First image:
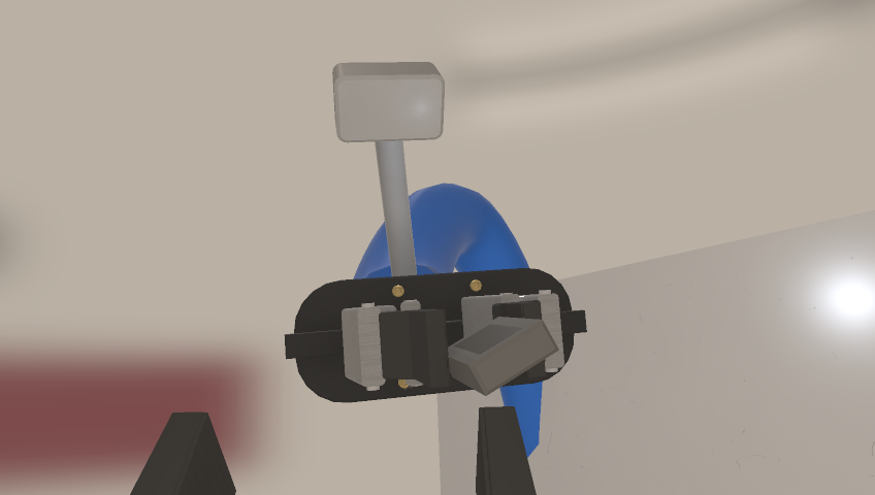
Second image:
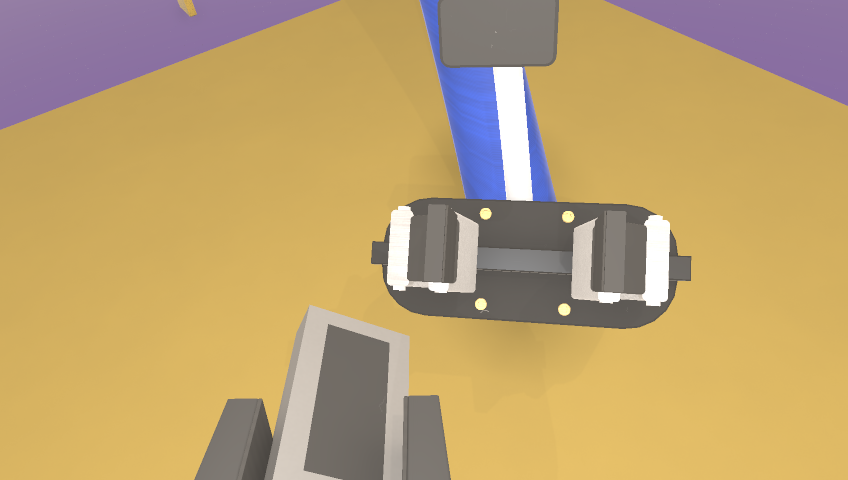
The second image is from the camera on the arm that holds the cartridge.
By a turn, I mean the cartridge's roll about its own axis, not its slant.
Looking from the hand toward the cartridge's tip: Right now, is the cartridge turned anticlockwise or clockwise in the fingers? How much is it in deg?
clockwise, 25 degrees
